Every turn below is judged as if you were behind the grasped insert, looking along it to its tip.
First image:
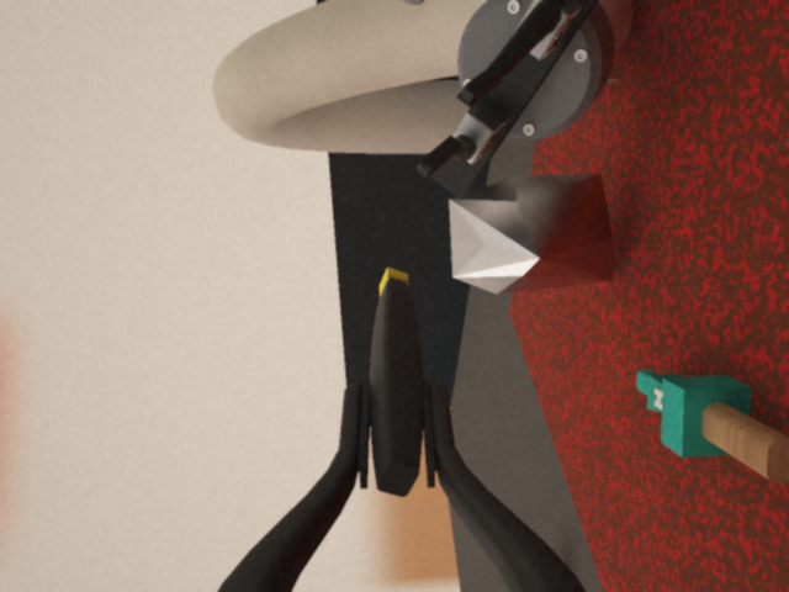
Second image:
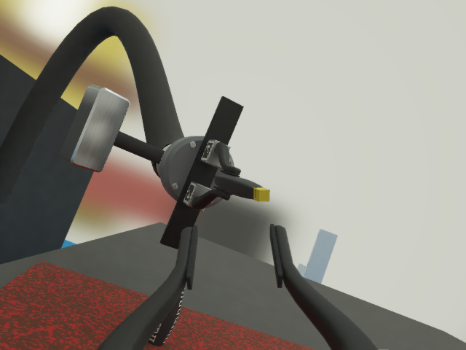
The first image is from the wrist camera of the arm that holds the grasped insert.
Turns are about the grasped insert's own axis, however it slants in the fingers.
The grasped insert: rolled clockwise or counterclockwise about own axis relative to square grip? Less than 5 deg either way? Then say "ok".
Clockwise
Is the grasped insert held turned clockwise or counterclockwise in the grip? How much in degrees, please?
Clockwise, 22 deg
